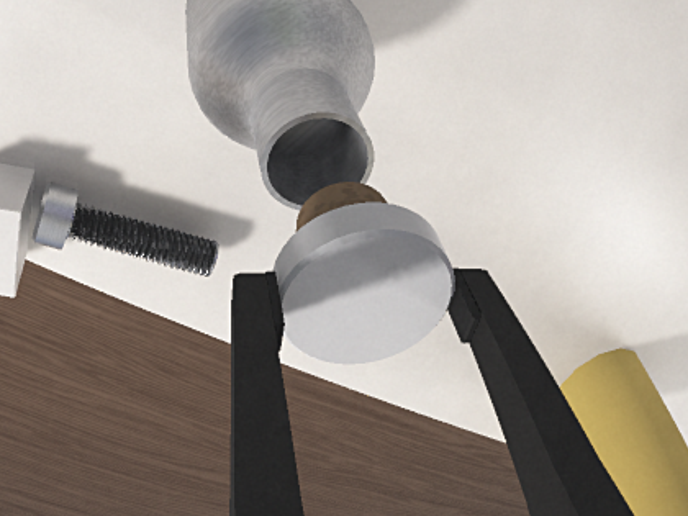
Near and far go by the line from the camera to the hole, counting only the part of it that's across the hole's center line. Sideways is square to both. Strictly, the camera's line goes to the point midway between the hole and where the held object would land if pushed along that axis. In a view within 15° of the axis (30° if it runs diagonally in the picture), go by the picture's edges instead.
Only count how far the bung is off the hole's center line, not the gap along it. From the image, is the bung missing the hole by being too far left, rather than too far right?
No
